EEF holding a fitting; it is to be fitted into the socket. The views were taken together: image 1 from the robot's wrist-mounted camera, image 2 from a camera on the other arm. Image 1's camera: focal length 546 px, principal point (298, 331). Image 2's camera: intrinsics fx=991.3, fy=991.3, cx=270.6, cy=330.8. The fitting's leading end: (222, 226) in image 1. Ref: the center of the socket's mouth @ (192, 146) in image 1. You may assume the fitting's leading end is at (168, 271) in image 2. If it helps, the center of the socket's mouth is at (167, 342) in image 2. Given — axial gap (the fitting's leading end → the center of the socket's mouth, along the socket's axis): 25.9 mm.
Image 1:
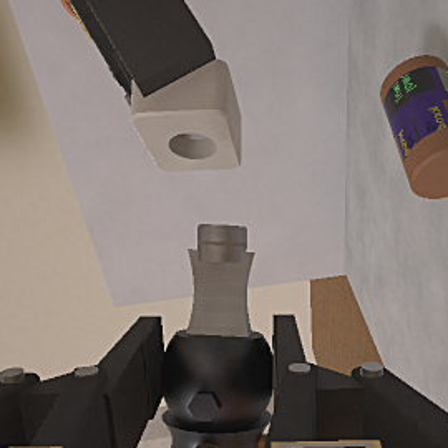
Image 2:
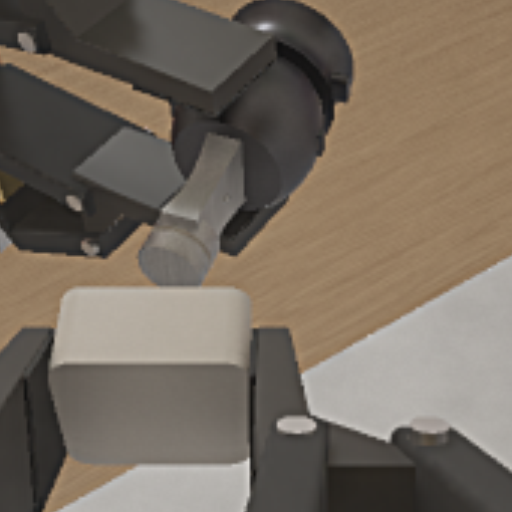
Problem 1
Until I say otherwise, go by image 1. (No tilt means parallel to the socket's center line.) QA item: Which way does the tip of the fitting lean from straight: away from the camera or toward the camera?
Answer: The tip leans 21° toward the camera.
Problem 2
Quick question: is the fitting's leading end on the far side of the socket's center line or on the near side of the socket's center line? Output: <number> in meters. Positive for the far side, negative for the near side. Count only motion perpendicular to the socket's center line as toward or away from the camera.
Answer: -0.0044
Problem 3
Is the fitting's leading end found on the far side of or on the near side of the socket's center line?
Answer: near side
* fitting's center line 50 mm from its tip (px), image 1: (217, 403)
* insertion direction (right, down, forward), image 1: [-0.02, -0.97, 0.22]
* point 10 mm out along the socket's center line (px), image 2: (171, 298)
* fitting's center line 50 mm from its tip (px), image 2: (261, 106)
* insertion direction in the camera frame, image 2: [0.00, 0.75, -0.66]
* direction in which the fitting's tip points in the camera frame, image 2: [-0.35, 0.75, -0.55]
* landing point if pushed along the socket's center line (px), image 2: (158, 377)
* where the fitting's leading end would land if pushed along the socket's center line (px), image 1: (223, 140)
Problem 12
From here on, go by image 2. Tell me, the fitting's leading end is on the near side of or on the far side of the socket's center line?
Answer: far side
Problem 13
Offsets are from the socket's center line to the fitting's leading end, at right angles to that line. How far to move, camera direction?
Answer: 9.6 mm toward the camera.
